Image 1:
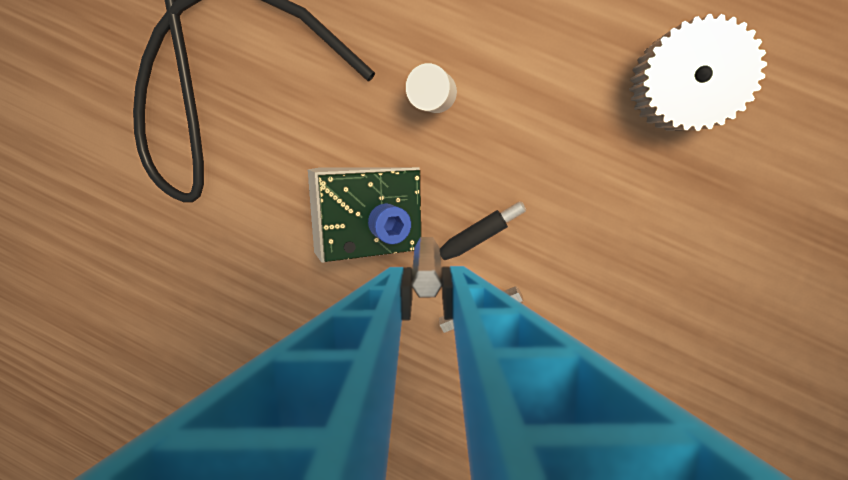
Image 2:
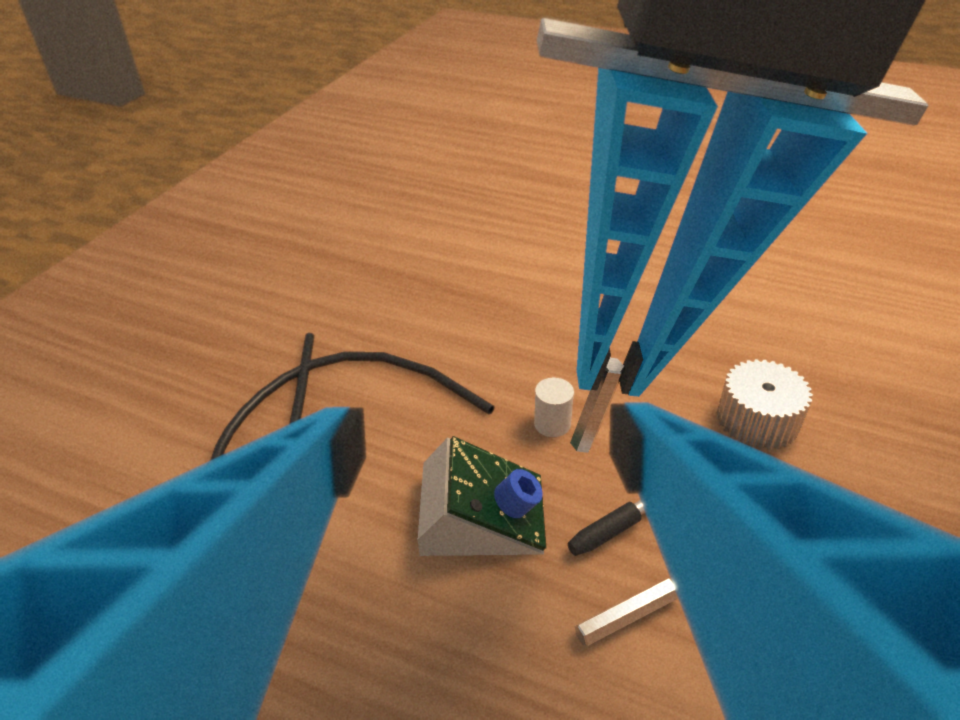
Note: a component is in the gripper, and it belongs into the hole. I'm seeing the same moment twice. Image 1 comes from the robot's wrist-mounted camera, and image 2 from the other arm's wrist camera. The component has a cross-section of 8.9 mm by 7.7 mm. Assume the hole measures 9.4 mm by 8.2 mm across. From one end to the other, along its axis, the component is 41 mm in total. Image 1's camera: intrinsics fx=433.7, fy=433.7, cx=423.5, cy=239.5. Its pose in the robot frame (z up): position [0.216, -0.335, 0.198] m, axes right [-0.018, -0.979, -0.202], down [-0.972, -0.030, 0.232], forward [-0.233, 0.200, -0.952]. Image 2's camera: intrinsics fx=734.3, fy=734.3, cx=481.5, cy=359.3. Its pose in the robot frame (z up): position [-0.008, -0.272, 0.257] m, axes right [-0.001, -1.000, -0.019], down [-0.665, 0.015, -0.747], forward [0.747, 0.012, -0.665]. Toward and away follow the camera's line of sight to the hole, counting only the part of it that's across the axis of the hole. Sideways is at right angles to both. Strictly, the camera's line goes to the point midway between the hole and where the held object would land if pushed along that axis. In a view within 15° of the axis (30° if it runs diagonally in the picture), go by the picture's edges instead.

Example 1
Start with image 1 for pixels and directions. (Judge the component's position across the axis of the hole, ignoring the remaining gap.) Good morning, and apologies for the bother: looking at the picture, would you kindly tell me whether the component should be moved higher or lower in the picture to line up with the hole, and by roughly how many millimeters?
Higher, by 1.1 mm
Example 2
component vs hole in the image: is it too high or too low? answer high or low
low
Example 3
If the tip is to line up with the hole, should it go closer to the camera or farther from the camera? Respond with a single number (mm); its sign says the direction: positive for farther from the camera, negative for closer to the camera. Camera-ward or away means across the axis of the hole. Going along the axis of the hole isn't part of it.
-2.0
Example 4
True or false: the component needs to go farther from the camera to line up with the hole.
False
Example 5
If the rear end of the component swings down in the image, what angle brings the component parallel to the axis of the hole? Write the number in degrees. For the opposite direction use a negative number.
-12
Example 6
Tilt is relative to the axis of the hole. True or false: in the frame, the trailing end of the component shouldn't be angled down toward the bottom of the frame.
True
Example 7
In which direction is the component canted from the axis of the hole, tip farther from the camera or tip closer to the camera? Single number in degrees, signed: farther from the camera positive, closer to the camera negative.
20
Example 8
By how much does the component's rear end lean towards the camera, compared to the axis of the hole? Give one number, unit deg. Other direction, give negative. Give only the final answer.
20
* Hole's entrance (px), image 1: (393, 225)
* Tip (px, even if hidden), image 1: (426, 246)
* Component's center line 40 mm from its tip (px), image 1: (426, 283)
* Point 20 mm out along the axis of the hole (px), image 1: (411, 235)
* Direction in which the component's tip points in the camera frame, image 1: [0.01, -0.23, 0.97]
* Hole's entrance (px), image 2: (527, 485)
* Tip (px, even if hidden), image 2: (580, 445)
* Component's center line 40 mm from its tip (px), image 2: (612, 367)
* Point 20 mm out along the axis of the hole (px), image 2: (557, 458)
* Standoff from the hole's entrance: 32.5 mm
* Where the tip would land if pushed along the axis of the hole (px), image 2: (529, 490)
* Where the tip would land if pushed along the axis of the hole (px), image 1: (396, 230)
